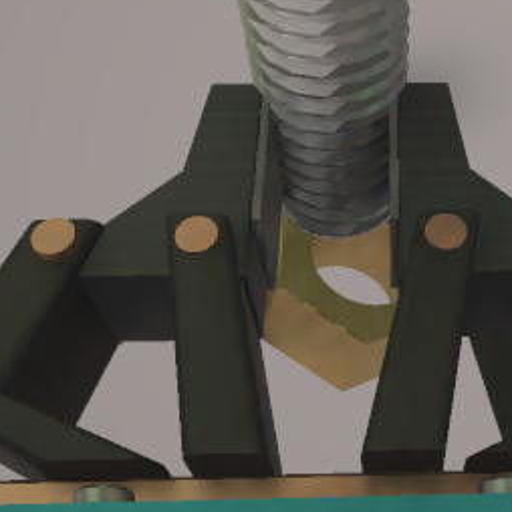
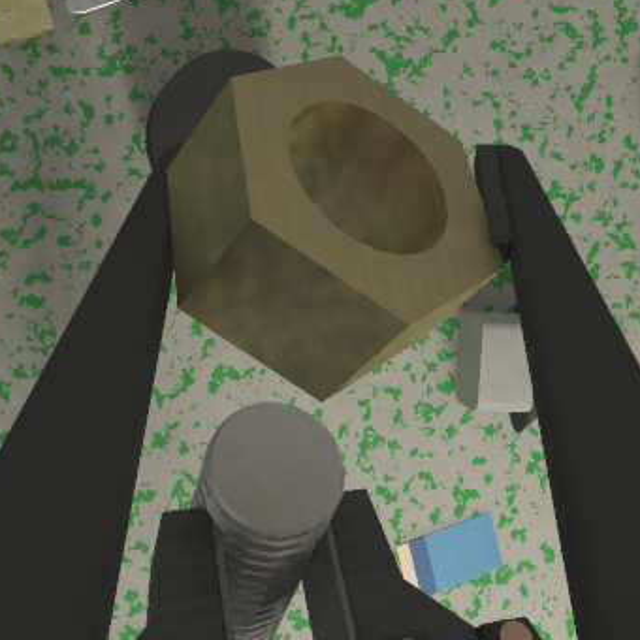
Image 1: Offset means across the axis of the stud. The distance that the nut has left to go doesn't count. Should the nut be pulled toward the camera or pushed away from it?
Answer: pulled
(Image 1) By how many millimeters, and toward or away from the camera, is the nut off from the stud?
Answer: 8.3 mm away from the camera.
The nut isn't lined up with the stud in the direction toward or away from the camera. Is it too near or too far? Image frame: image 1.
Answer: Too far
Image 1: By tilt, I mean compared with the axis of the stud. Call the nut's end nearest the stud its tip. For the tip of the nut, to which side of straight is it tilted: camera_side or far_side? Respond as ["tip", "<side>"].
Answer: ["tip", "far_side"]
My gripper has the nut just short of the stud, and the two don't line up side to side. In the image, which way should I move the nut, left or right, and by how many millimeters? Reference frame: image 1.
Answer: Left, 3.5 mm
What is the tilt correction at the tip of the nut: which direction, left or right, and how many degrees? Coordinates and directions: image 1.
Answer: Left, 17°
